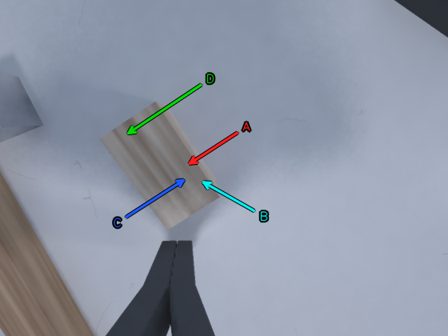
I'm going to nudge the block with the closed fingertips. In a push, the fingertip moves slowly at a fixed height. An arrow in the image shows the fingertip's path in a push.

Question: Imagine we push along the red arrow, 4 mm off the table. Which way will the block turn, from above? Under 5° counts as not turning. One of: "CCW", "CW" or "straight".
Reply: CW
